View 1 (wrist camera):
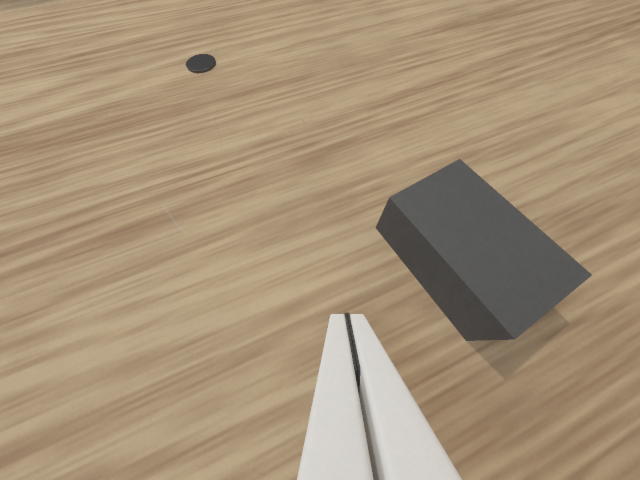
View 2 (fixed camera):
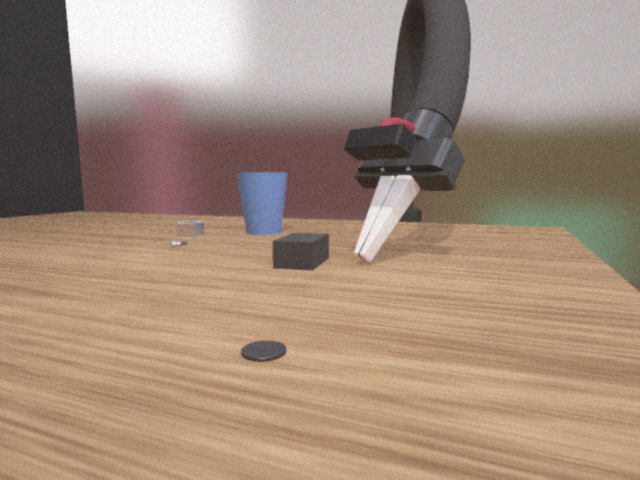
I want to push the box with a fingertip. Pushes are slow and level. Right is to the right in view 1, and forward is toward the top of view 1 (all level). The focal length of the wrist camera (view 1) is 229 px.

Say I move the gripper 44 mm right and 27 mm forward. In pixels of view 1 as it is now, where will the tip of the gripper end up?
(438, 264)

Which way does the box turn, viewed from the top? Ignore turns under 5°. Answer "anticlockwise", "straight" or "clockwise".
straight

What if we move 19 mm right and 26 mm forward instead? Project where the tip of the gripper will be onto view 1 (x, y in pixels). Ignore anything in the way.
(385, 267)

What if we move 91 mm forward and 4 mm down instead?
(338, 164)

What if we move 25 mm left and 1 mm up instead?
(284, 328)
